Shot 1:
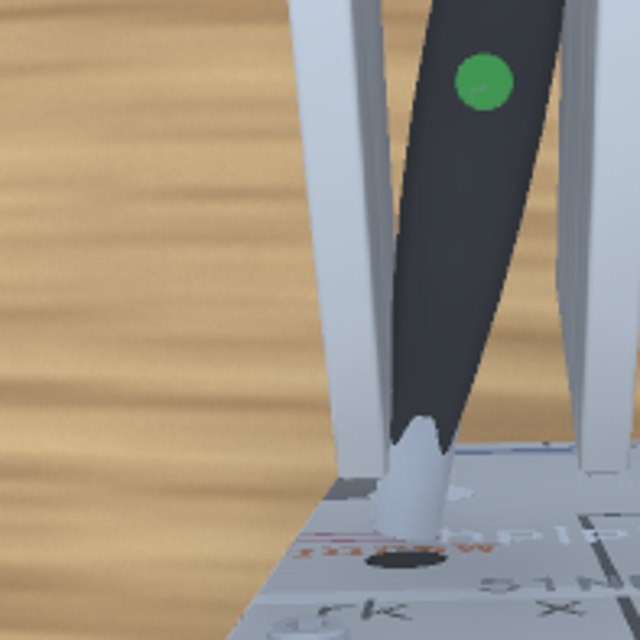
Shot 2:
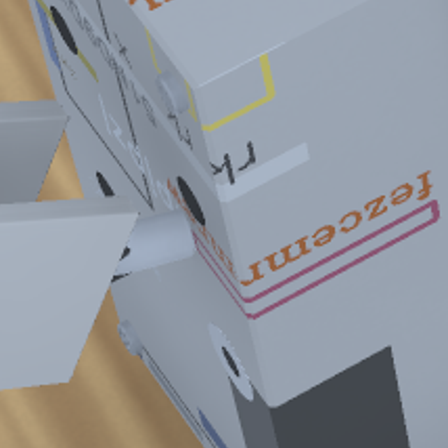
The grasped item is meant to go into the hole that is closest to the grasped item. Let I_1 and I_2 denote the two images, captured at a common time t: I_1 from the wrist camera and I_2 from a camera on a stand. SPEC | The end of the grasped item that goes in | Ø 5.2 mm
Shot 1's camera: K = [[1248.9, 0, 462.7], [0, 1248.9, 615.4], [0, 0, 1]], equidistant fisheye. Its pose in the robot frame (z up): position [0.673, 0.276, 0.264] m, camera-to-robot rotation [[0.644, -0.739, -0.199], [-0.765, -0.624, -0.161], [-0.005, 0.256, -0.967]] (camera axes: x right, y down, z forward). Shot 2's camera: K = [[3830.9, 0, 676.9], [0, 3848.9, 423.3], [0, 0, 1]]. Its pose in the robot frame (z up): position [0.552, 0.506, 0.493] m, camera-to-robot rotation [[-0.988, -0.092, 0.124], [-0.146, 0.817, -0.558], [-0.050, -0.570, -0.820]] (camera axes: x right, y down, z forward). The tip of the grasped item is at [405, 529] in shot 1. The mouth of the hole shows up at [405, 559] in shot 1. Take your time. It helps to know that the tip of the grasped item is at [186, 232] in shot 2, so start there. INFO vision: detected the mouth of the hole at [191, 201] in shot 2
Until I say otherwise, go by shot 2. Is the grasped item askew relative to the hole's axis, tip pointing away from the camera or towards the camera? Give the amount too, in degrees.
2.5° towards
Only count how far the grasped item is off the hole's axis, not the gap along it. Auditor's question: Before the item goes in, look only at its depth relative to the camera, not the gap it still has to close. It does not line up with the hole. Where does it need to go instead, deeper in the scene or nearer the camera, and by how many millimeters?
Nearer the camera, 3.1 mm
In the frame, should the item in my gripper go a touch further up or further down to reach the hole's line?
up
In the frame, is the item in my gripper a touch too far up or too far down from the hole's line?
down
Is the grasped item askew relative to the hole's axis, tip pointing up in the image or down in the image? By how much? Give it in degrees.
12.7° down
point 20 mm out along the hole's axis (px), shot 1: [396, 277]
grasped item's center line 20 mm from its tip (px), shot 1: [451, 264]
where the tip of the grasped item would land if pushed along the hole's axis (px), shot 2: [198, 226]
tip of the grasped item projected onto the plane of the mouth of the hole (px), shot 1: [405, 547]
